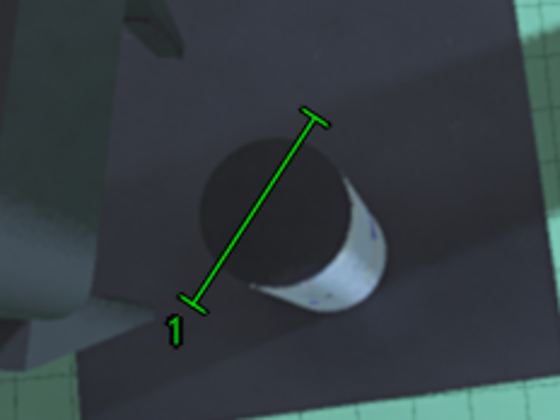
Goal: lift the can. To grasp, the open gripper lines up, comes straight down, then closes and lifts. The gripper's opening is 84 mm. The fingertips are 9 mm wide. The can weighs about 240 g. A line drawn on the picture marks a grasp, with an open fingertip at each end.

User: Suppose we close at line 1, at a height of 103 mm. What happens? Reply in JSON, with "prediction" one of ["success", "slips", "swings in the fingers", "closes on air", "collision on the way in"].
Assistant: {"prediction": "success"}
